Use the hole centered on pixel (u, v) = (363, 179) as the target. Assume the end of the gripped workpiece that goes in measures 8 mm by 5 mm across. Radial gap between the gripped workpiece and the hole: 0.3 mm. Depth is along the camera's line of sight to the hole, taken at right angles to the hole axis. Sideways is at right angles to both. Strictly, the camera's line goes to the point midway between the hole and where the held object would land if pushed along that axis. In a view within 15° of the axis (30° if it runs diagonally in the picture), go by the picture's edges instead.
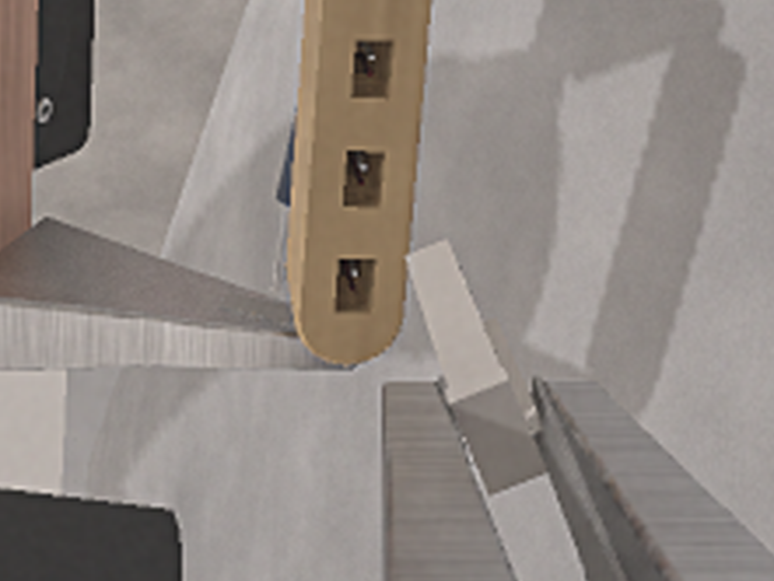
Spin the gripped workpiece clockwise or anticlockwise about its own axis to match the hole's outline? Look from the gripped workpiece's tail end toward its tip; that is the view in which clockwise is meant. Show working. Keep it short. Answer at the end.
Across its tip, its midline runs from [417, 285] to [460, 268]
Matched to the hole, that would run from [416, 276] to [461, 278]
So it's rolled about 27° anticlockwise
=> Clockwise

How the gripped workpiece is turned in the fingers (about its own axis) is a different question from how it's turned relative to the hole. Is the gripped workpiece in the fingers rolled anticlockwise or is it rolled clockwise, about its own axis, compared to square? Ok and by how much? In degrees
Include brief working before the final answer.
Across its tip, its midline runs from [417, 285] to [460, 268]
Square in the fingers, that would run from [416, 277] to [461, 277]
So it's rolled about 24° anticlockwise
=> 24 deg anticlockwise

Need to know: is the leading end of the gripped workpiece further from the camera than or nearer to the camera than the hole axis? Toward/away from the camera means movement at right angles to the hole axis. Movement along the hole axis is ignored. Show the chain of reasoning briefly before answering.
Tip at [438, 277], hole at [363, 179]
Gap along the axis ≈ 39.9 mm
Pushed straight in, it lands at [380, 143]
Its miss has a component of 27.0 px nearer to the camera
Scale that way ≈ 6.55 px/mm
Offset = 27.0 / 6.55 = 4.1 mm
=> Nearer

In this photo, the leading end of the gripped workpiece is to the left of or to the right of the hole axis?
Right

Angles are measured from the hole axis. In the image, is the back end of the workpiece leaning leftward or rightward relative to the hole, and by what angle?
Leftward, 2°

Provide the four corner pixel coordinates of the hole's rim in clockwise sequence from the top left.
[346, 150], [385, 152], [380, 208], [342, 206]

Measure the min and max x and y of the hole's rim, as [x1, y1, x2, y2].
[342, 150, 385, 208]

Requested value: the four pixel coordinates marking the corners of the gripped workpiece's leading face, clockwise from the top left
[404, 254], [446, 237], [473, 299], [431, 316]

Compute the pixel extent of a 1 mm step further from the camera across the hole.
6.5
